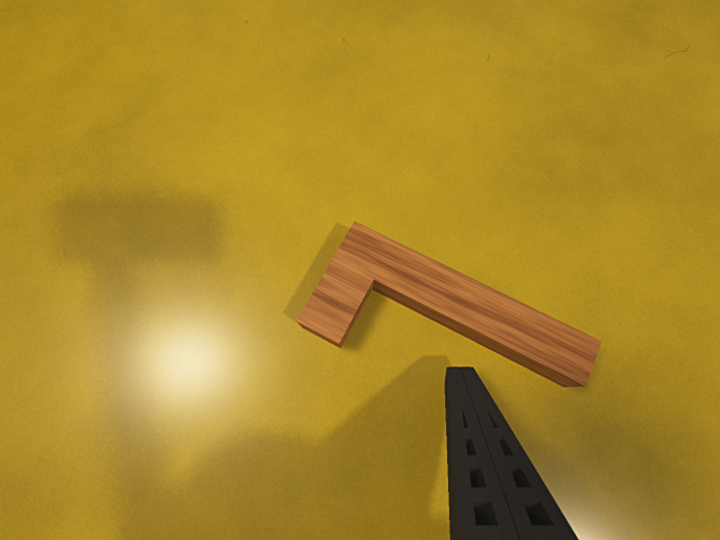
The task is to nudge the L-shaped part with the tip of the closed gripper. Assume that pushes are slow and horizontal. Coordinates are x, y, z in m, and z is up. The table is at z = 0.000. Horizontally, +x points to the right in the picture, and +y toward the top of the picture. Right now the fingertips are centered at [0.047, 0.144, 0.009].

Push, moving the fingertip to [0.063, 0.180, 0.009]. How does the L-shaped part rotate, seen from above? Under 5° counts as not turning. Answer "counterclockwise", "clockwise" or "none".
counterclockwise

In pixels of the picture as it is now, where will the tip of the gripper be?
[496, 267]

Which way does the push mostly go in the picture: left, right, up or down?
up

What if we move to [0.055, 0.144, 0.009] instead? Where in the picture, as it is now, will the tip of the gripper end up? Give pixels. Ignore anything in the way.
[483, 375]

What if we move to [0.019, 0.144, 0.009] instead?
[371, 375]
